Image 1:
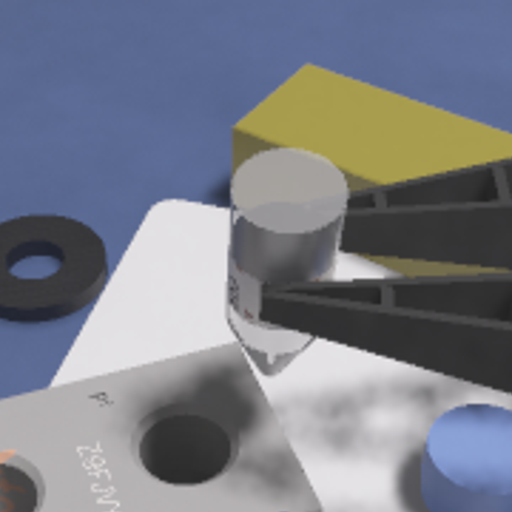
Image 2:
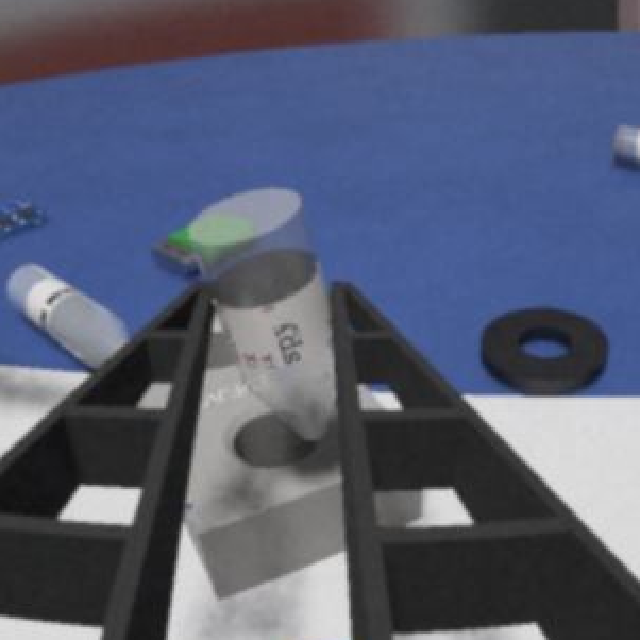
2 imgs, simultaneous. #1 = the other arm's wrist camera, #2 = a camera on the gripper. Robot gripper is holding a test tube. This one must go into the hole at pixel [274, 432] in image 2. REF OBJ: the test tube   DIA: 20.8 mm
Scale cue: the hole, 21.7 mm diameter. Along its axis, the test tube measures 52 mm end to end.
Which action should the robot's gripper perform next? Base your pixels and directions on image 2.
Swing the test tube's top 8° to the right, pivoting on its tip. Shift the test tube 9.0 mm to the left and 19.6 mm away from the viewer. Then slide it straight in.
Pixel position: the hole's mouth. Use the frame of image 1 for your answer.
(184, 443)
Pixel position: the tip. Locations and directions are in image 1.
(270, 367)
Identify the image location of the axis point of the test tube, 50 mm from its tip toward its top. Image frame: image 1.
(288, 199)
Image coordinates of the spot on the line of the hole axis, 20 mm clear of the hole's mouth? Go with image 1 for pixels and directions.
(182, 383)
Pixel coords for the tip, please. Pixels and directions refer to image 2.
(314, 431)
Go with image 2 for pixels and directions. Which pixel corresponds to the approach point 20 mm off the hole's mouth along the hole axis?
(263, 367)
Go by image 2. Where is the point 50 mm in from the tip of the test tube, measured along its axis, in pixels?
(247, 226)
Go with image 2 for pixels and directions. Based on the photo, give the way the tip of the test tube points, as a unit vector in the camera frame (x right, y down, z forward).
[0.25, 0.85, 0.46]
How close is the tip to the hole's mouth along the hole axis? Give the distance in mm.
15.1 mm
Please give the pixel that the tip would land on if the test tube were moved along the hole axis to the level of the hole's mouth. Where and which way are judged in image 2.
(320, 481)
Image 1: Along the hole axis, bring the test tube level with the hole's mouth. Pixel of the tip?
(266, 412)
